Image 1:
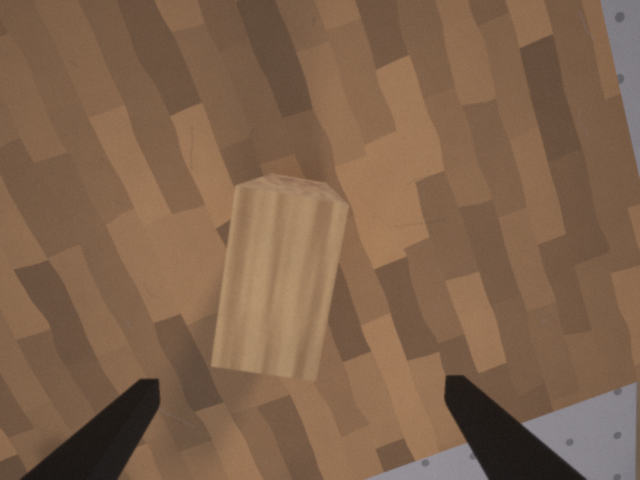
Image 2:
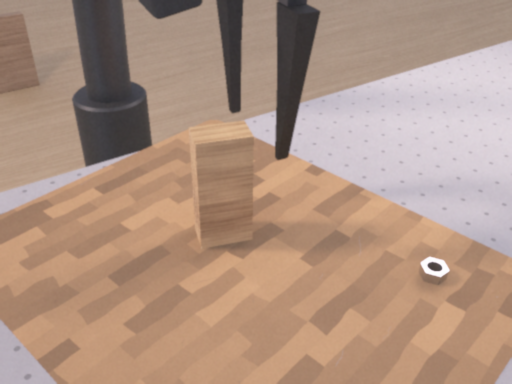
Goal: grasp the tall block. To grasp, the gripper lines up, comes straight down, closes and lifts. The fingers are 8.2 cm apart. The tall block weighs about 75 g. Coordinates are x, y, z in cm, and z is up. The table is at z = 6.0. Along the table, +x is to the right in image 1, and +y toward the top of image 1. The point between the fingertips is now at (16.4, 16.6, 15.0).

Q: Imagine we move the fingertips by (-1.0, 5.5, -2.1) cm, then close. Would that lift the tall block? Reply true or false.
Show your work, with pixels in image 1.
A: Open fingertips: (139, 191) and (402, 193)
Their height above the table: 6.9 cm
Way in: clear.
The fingers overlap it by 3.4 cm from their tips.
Width at the pads: 2.8 cm
Once gripped, the pads press on it head-on.
Weight: about 75 g
Center of mass: (286, 245), 2.1 cm horizontally from the middle of where it's gripped
The pads can hold that.
Answer: true
